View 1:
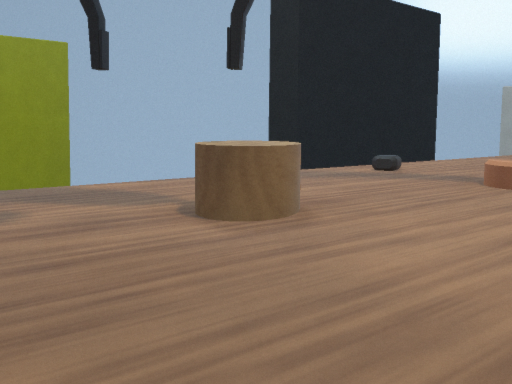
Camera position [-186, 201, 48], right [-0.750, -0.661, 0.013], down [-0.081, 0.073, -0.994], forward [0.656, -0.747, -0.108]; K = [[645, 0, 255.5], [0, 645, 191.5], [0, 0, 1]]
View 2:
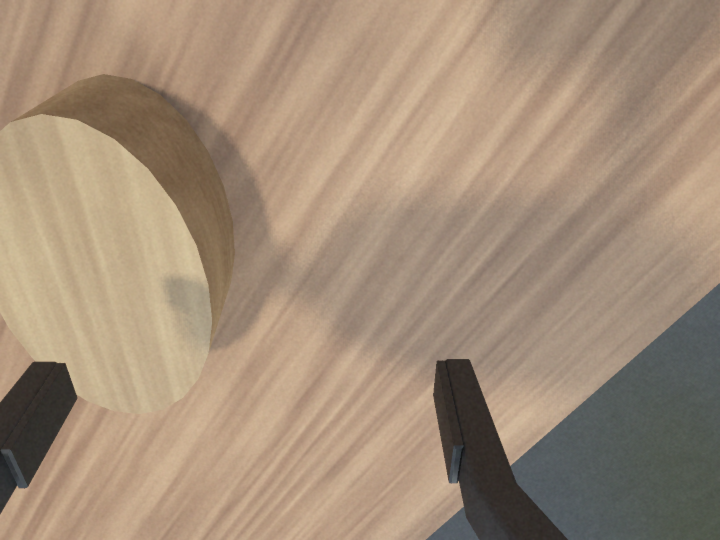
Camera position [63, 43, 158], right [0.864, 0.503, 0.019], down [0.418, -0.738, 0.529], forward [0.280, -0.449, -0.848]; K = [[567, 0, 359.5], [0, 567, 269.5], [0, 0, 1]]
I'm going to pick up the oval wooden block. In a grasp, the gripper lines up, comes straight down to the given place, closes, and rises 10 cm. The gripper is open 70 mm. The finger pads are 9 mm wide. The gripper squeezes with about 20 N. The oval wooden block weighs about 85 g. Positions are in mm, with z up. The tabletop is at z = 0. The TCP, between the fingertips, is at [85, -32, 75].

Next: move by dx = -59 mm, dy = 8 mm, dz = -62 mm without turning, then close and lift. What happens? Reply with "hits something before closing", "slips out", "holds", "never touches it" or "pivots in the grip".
slips out
